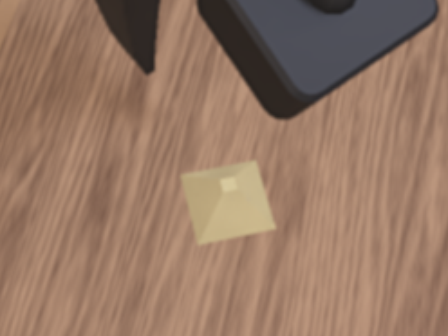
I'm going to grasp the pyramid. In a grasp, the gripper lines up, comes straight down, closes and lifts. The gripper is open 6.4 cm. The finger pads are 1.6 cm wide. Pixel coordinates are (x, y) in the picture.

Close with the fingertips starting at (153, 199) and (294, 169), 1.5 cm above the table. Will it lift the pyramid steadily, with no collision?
No.
